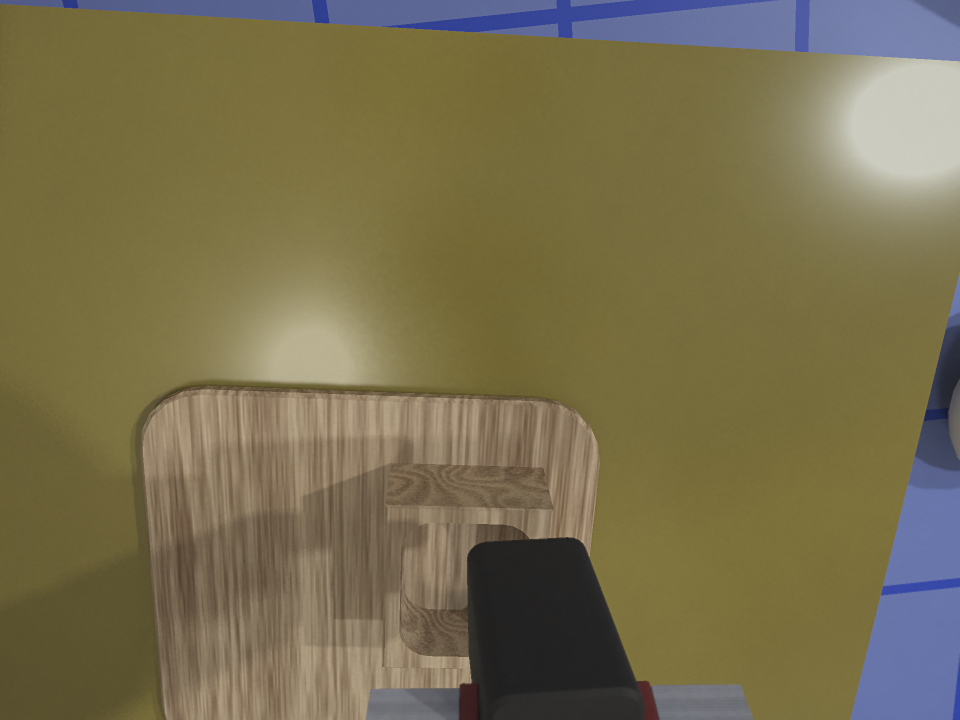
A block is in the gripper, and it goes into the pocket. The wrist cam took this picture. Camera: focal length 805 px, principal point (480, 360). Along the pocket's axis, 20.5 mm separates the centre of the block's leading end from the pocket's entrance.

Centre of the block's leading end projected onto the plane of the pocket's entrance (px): (514, 525)

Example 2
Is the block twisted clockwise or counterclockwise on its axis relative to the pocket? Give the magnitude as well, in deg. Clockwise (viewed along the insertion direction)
3.8° counterclockwise

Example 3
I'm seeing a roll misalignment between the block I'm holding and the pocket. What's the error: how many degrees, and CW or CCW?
3.8° CCW

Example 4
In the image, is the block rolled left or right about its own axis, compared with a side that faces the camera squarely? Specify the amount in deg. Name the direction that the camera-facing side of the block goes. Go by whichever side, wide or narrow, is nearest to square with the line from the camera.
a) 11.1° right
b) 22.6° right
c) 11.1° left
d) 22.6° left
a
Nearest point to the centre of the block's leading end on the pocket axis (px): (468, 677)

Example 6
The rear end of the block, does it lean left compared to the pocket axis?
No
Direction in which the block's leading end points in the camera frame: [-0.08, -0.32, 0.94]
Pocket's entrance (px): (465, 592)

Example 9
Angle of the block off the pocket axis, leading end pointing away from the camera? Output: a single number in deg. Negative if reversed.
-0.5
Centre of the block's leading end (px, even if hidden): (526, 602)
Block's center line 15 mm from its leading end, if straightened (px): (537, 677)

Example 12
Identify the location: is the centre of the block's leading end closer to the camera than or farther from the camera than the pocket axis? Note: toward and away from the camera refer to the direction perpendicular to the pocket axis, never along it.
Closer

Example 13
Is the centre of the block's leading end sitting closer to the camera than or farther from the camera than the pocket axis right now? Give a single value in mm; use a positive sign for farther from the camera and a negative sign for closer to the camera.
-12

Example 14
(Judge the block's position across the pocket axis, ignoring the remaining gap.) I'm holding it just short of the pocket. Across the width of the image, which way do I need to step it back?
To the left.

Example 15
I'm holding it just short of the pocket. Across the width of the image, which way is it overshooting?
To the right.
